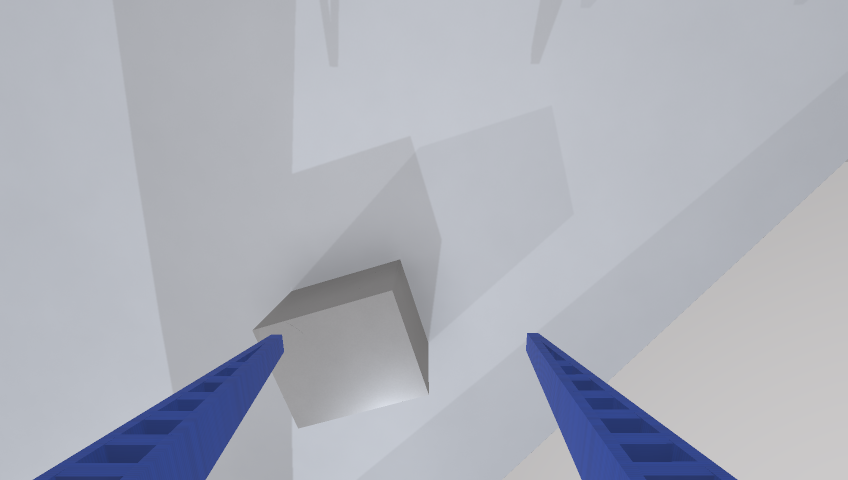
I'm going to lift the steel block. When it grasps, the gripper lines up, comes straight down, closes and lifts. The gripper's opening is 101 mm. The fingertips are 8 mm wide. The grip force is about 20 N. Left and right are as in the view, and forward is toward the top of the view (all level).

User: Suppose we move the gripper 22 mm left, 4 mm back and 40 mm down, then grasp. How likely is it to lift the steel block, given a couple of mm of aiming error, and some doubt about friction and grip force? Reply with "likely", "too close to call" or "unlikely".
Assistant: unlikely
